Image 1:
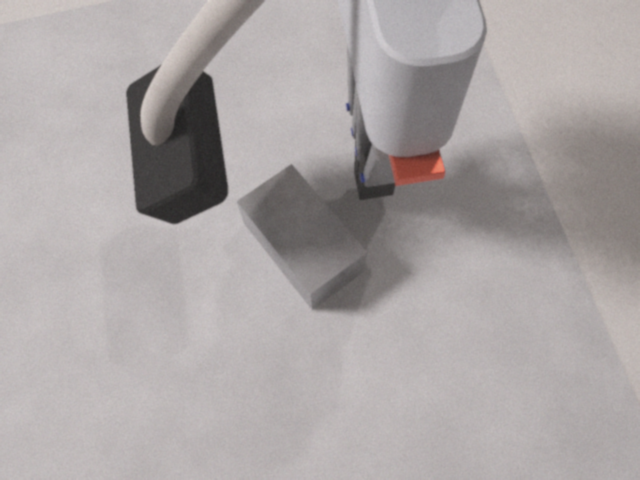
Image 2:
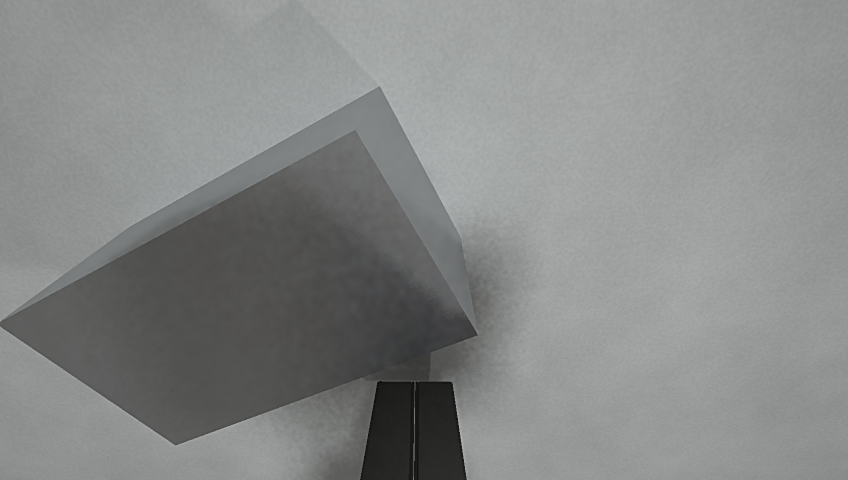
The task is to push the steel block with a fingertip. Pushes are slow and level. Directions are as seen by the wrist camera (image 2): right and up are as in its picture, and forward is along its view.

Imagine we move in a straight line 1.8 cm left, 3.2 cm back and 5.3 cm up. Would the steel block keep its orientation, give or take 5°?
No.

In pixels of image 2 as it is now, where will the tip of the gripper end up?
(314, 195)
